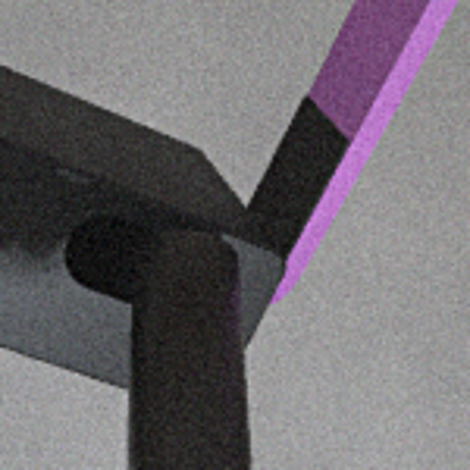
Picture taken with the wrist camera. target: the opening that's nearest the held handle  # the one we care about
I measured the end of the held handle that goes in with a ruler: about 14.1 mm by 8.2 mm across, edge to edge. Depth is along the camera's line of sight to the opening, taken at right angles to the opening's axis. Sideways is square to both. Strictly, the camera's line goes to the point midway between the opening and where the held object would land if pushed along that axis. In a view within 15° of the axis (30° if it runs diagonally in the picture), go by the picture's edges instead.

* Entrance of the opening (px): [123, 261]
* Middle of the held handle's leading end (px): [186, 247]
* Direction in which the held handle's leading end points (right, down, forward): [0.00, -0.67, 0.74]
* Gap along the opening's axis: 1.2 mm
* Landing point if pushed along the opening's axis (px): [184, 243]
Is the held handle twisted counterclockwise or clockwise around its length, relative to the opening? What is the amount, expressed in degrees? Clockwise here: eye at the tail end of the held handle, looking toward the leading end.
Counterclockwise, 19°
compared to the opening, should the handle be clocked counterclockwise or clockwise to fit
clockwise
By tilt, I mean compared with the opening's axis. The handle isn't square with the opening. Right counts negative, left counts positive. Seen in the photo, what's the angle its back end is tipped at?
15°
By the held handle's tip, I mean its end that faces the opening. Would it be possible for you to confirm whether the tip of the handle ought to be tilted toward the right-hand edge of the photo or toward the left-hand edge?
It ought to be tilted toward the left-hand edge.
